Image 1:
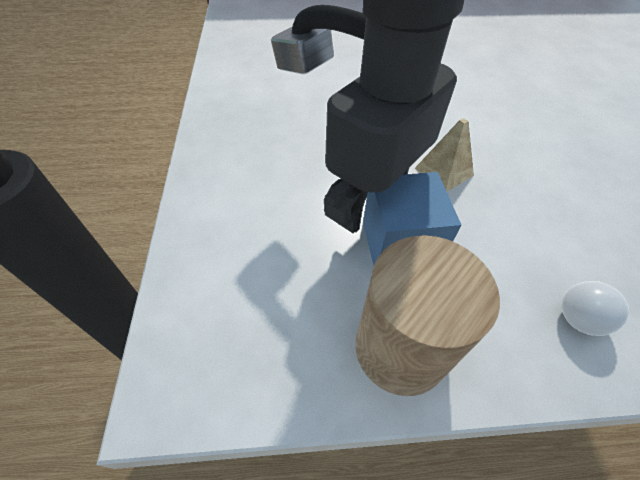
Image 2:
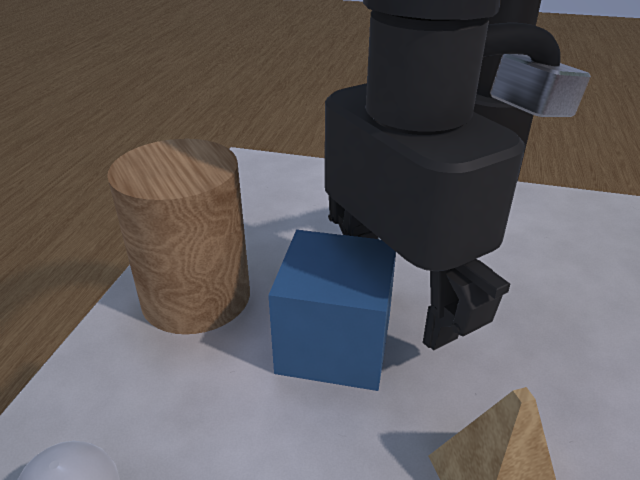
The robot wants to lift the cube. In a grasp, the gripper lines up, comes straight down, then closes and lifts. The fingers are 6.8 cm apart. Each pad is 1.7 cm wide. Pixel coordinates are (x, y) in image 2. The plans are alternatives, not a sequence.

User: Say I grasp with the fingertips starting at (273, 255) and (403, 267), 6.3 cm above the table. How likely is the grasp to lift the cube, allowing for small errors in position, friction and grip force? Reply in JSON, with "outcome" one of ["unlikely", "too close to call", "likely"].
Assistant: {"outcome": "unlikely"}

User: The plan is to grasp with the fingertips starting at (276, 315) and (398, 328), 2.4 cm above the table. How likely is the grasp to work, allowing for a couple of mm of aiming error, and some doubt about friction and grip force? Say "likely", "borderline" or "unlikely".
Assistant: likely

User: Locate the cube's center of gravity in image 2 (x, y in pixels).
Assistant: (335, 307)

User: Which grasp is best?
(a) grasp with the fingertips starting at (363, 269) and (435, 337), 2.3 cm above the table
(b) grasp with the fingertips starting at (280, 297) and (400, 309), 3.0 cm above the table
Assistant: (b)

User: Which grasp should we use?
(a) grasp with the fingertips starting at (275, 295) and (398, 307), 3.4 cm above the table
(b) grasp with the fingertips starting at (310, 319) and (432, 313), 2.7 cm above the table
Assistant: (a)
